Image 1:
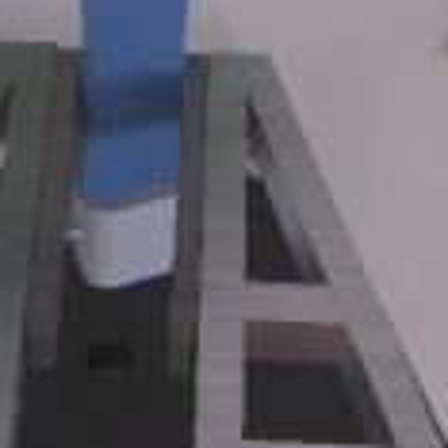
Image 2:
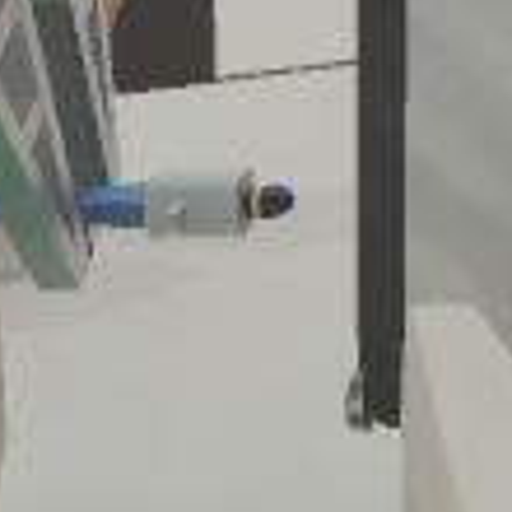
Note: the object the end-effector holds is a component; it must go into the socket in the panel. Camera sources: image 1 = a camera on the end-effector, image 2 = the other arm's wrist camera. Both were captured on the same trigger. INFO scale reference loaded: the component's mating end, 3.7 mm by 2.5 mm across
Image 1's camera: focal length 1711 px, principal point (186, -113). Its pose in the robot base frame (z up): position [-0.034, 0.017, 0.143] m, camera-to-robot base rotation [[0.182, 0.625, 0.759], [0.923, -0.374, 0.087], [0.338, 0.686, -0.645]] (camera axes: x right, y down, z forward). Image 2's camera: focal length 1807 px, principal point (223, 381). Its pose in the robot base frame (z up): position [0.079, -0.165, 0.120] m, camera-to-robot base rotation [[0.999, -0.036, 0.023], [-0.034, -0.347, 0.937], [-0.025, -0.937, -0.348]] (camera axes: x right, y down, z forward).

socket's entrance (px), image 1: (109, 359)
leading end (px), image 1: (129, 283)
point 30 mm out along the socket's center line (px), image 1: (170, 142)
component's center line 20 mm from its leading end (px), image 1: (132, 126)
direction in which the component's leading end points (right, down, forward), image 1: [-0.03, 0.73, 0.68]
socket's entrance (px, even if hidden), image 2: (401, 207)
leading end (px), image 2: (292, 200)
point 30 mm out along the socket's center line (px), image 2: (123, 188)
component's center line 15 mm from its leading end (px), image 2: (149, 204)
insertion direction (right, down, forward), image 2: [0.94, 0.10, -0.33]
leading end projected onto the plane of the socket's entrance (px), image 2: (401, 208)
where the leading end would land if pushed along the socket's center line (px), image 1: (108, 357)
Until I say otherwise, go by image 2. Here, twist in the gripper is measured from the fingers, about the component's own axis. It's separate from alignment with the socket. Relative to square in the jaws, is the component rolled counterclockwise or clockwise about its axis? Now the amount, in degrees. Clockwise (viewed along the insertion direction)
22° counterclockwise
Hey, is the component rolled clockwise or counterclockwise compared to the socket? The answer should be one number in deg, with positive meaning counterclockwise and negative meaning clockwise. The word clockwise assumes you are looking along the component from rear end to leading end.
0
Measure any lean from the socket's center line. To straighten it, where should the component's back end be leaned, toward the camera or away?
It should be leaned away from the camera.
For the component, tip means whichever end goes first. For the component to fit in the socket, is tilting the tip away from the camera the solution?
No
